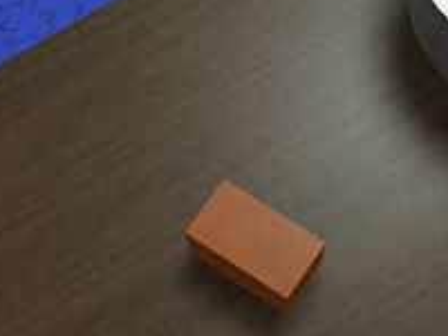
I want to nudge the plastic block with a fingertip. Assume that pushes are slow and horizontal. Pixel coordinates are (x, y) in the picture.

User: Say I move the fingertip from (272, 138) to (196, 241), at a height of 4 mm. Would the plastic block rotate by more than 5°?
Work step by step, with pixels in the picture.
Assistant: In the picture, it goes mostly down.
The center of mass is at (255, 247). Projected to the push's height, it's at (255, 254).
The push's line passes left of the center of mass.
Pushing down, left of the center of mass, turns it counterclockwise.
Answer: Yes.
